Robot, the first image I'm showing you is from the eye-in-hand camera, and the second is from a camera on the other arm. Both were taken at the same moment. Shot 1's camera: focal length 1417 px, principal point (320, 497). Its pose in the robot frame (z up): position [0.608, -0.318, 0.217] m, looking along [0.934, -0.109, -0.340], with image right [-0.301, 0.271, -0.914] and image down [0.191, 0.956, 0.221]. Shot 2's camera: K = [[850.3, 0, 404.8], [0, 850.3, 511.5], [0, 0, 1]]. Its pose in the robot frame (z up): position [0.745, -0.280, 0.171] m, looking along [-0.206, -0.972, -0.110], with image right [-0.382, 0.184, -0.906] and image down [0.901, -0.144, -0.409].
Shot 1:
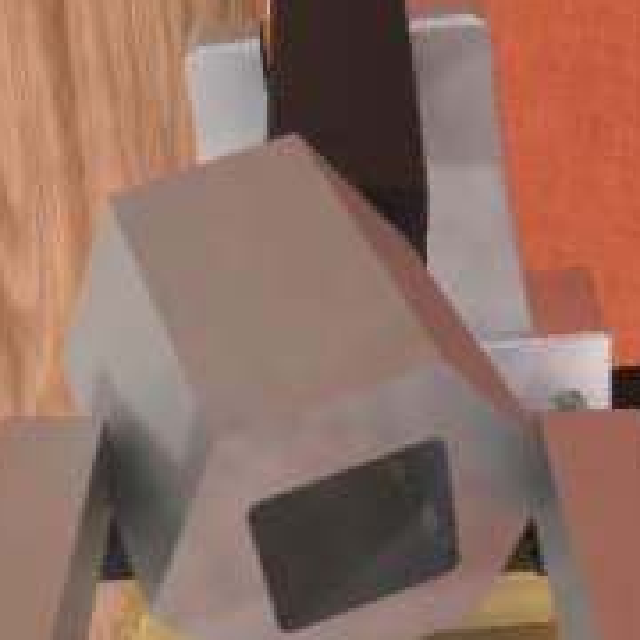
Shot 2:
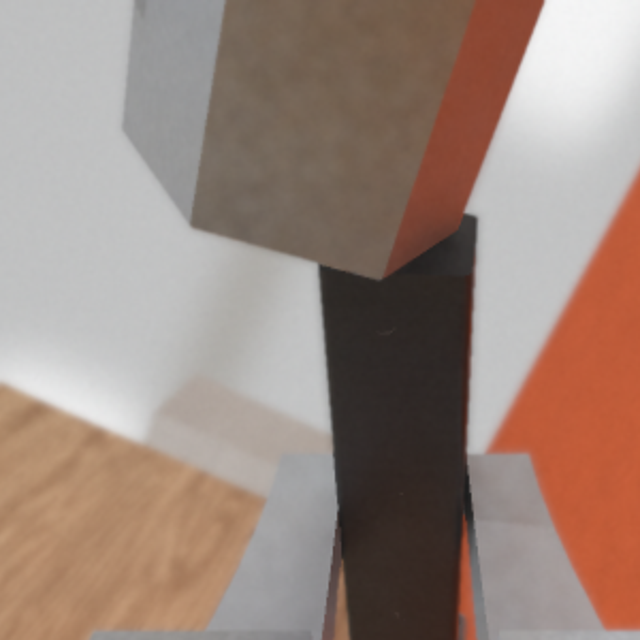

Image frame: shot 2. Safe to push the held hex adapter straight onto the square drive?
Not yet. Swing the held hex adapter's rear end 18° left and 4° to the far side, pivoting on its leading end. Roll it 9° clockwise, as seen from its rear end. Move the held hex adapter 8.6 mm right and 1.3 mm to the near side. Then guide it straight on.

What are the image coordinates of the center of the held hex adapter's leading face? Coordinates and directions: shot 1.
(234, 295)

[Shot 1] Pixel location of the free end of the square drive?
(346, 257)

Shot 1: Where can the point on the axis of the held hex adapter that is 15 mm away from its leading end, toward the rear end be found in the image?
(296, 417)

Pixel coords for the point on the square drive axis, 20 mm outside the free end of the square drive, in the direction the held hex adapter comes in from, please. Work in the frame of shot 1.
(352, 423)

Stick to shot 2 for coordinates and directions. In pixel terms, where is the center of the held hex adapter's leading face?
(296, 185)

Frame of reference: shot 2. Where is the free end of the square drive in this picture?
(401, 240)

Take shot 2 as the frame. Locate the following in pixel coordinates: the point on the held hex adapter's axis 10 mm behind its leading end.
(326, 61)

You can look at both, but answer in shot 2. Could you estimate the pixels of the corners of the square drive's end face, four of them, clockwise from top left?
(341, 209), (478, 214), (472, 276), (315, 270)

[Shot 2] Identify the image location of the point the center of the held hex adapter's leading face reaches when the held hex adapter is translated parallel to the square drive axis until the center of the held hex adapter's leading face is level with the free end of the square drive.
(301, 238)

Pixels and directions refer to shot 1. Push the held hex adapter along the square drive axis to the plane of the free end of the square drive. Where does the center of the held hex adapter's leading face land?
(236, 261)

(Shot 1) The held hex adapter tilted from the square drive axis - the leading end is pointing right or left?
left

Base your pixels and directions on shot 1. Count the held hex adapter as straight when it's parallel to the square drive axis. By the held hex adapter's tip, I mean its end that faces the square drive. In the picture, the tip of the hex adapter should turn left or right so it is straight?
right
